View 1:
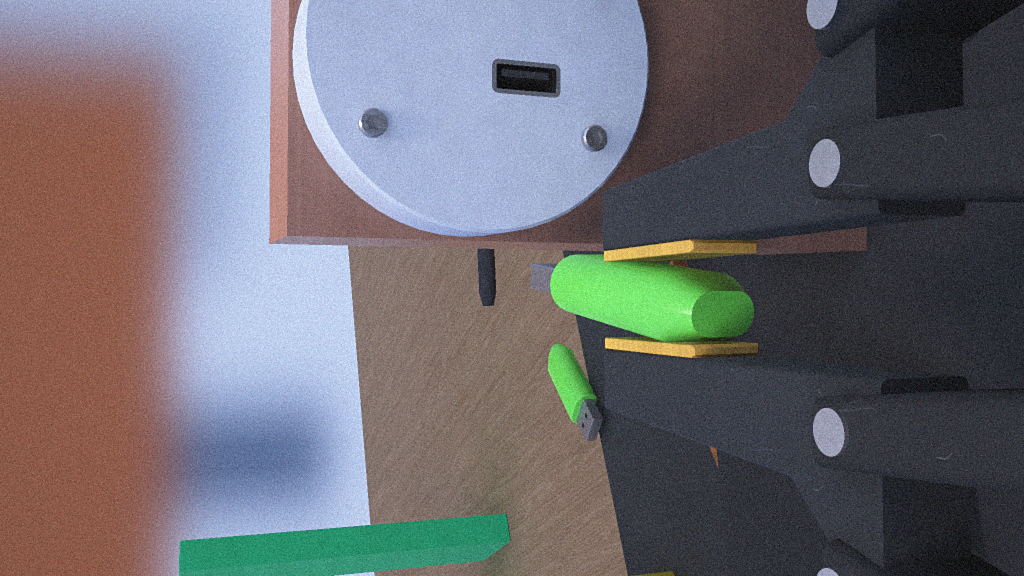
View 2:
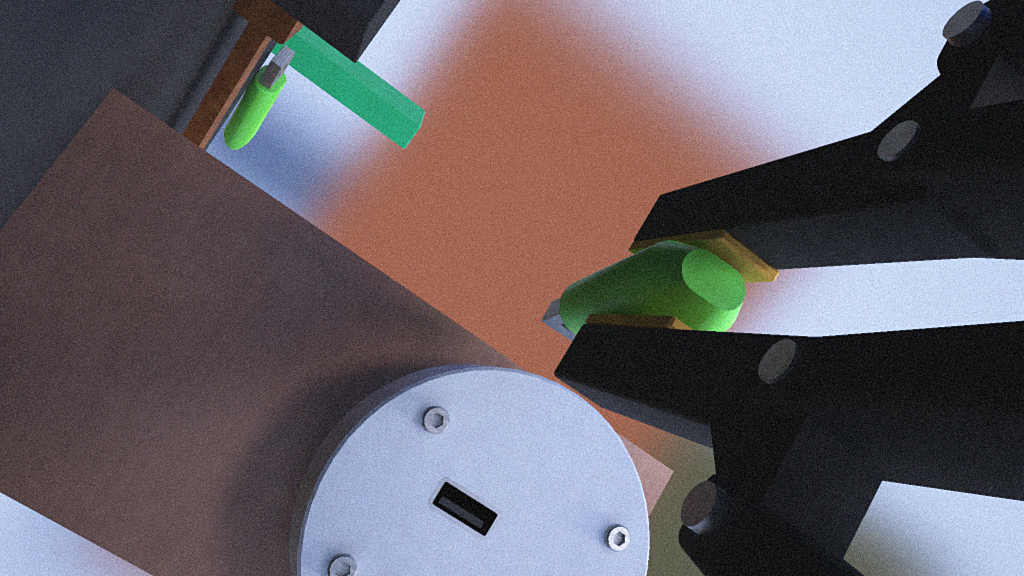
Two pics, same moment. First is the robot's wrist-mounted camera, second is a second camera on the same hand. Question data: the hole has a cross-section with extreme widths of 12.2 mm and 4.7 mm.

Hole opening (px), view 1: (526, 78)
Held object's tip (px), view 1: (560, 275)
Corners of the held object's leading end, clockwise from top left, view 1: (530, 263), (589, 263), (588, 287), (529, 288)
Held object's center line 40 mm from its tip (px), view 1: (685, 305)
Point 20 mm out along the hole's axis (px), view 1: (568, 53)
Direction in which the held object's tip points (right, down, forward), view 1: [-0.40, -0.12, 0.91]
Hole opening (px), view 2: (465, 508)
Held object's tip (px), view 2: (572, 328)
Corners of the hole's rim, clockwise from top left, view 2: (445, 480), (498, 514), (485, 536), (431, 503)
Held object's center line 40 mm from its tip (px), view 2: (680, 291)
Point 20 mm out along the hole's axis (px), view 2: (498, 531)
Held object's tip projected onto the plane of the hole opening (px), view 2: (554, 328)
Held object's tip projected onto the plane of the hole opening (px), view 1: (541, 275)

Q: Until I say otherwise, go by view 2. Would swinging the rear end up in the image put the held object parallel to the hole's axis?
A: No

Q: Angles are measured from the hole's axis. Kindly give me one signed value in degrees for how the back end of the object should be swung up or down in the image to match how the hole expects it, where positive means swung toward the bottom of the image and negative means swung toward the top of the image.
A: +7.0°

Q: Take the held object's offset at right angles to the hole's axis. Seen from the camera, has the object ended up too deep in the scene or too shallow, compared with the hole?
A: Too deep
